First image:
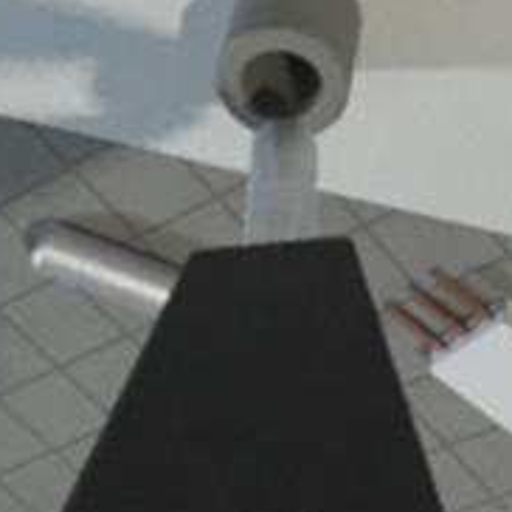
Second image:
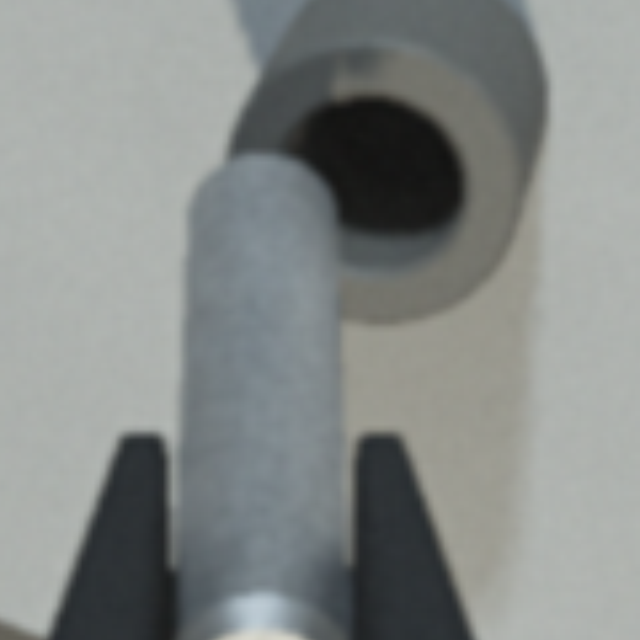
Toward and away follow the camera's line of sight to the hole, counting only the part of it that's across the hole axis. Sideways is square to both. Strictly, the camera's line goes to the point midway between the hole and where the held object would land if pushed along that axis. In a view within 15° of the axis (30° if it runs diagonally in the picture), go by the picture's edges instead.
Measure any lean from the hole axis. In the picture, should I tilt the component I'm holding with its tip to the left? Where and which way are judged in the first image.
No

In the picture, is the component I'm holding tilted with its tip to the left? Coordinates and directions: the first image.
Yes

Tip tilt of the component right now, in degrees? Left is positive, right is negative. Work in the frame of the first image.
+4.4°

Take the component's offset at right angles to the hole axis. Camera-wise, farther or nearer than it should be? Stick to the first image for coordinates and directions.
Farther

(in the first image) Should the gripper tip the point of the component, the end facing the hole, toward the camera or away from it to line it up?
Toward the camera

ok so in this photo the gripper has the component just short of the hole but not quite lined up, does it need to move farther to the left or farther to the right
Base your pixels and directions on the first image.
farther to the left
